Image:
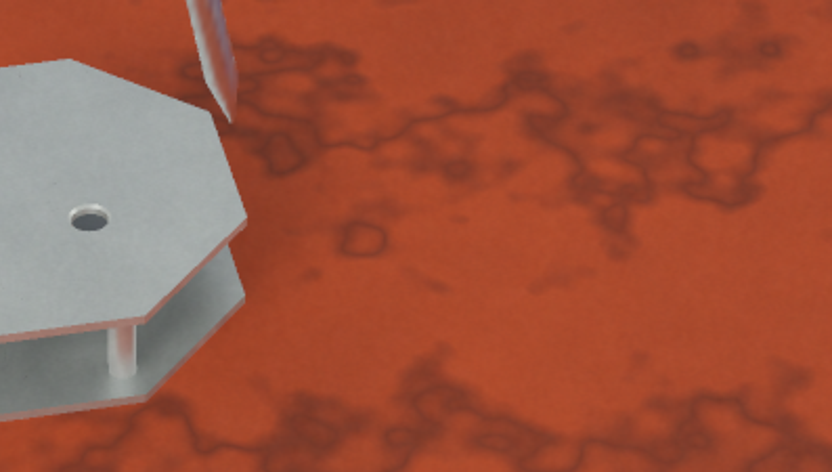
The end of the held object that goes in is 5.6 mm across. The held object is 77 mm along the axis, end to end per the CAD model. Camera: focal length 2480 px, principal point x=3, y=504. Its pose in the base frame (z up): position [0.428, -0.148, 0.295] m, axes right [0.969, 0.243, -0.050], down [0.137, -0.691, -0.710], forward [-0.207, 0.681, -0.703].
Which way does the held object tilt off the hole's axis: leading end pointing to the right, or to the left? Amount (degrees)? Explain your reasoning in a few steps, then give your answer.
Leading end at x=232, y=121
20 mm back along its center line: x=207, y=15
If it were straight, that would be at x=234, y=21
The difference has a component of 26.8 px to the left
At about 6.11 px/mm, that's 26.8 / 6.11 = 4.4 mm
Its upper end leans asin(4.4 / 20) = 13° that way, so its leading end points to the right
Final answer: Right, 13 deg

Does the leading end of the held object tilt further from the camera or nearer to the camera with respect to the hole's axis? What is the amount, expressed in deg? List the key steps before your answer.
If it were straight, the held object would be seen about 54° from end-on
It's seen about 64° from end-on
Its upper end leans 64 - 54 = 10° further from the camera, so its leading end points nearer to the camera
Final answer: Nearer, 10 deg

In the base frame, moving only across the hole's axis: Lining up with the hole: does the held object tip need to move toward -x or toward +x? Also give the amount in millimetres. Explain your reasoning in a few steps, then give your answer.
Move to the right ≈ -24.9 mm, along [0.98, 0.20, 0.00]
Move further from the camera ≈ 4.6 mm, along [-0.20, 0.98, 0.00]
x: -24.9 × 0.98 + 4.6 × -0.2 = -25.3 mm
Final answer: -x, 25.3 mm

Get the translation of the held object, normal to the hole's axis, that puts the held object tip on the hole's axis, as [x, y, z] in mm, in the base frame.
[-25.3, -0.6, 0.0]

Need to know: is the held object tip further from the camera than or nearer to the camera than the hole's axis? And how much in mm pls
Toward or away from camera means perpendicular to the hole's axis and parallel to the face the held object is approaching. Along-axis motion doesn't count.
Nearer, 4.6 mm

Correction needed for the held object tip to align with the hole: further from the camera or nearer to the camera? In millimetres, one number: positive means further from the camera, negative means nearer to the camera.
4.6

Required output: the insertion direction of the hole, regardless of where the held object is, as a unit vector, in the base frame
[0.00, 0.00, -1.00]

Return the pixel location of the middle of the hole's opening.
x=89, y=217

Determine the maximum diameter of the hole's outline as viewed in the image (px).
37 px

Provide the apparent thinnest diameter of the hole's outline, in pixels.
23 px

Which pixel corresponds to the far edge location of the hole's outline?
x=89, y=206

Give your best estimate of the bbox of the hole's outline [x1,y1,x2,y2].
[70, 206, 108, 229]

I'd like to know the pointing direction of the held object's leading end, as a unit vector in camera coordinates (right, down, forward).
[0.26, 0.80, 0.55]

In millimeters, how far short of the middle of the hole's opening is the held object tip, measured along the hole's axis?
23.7 mm

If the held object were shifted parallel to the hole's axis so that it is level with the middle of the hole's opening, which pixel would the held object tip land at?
x=230, y=231
